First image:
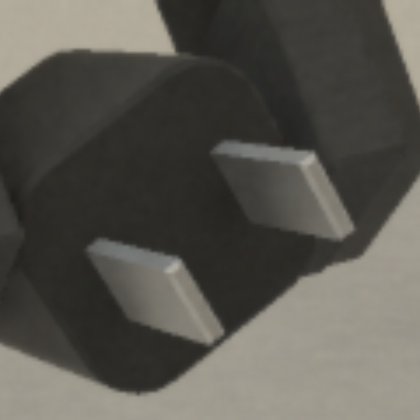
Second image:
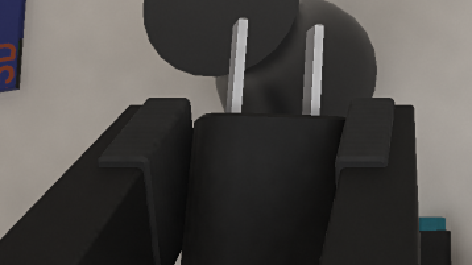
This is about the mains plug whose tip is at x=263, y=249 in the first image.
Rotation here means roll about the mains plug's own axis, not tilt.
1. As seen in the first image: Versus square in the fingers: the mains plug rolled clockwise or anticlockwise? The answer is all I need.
anticlockwise

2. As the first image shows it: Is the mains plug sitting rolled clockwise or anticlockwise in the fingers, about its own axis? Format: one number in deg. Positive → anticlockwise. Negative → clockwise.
23

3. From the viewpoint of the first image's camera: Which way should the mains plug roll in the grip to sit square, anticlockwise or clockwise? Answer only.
clockwise
